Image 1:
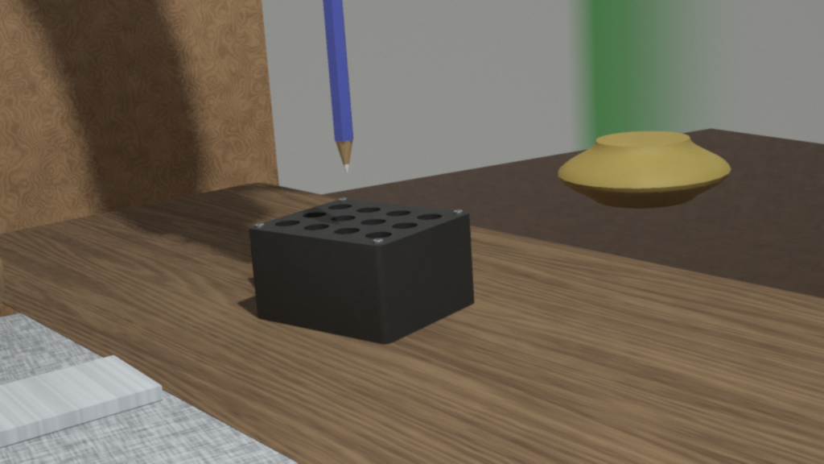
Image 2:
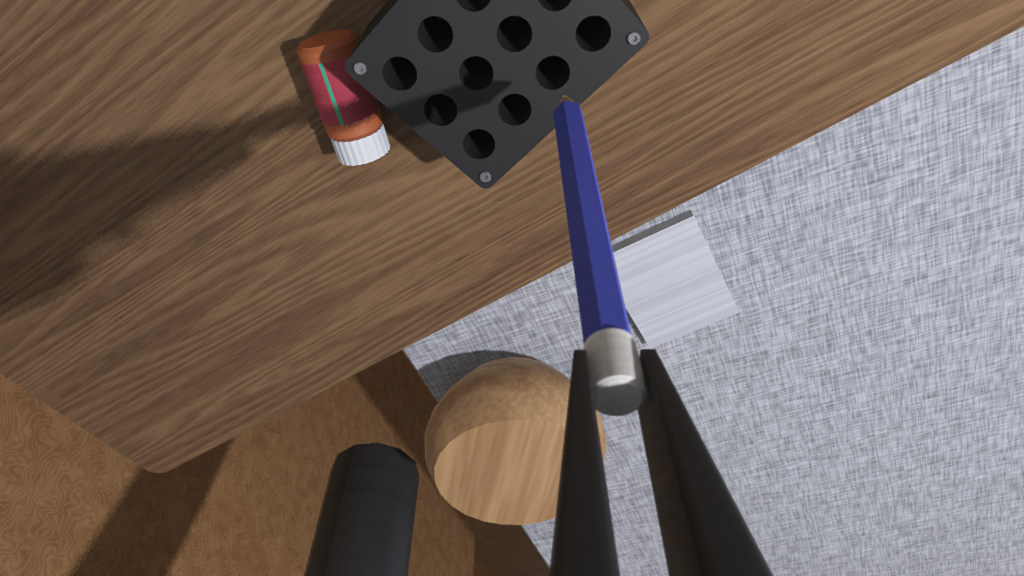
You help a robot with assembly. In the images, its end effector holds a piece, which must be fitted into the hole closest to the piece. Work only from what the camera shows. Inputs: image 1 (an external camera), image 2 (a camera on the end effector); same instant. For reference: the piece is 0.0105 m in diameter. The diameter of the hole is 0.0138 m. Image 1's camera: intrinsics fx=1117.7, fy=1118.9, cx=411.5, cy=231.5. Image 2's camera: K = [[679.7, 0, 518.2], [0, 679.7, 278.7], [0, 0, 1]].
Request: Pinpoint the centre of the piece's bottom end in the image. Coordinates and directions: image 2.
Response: [564, 96]
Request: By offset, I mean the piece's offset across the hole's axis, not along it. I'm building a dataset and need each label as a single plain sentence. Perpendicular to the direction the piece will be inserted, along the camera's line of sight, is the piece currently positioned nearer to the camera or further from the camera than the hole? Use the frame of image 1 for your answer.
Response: It is positioned nearer to the camera.
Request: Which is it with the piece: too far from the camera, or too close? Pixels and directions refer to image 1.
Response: Too close to the camera, 2.4 mm.
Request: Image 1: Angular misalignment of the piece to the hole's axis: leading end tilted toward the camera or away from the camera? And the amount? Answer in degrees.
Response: 0 deg
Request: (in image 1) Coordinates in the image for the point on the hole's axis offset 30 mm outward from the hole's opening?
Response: [342, 174]
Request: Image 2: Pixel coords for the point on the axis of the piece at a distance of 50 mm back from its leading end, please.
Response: [575, 158]
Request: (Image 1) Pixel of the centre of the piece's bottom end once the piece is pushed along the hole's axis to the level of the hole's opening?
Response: [351, 231]
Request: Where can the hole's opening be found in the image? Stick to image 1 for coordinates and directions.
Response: [346, 230]
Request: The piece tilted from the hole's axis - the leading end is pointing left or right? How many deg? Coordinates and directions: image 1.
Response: 0 deg
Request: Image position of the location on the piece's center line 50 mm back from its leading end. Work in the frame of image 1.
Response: [338, 73]
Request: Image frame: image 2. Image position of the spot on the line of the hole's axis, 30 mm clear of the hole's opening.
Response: [557, 101]
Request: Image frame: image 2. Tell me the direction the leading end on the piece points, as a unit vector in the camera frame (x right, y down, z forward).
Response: [-0.01, -0.59, 0.81]
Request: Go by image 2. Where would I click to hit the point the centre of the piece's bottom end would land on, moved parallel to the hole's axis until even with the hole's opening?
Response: [559, 67]
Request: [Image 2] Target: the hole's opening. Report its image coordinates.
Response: [552, 73]
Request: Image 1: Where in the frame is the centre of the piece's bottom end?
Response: [346, 172]
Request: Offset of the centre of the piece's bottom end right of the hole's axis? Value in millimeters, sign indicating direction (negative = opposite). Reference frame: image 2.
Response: +2.9
